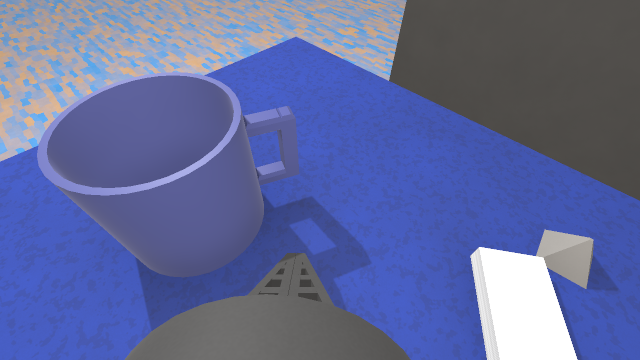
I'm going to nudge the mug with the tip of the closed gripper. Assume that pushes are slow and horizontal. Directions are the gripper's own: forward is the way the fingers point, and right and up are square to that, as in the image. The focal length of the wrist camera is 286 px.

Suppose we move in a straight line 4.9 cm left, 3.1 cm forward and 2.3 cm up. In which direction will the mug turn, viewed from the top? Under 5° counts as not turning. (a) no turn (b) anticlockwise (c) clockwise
a
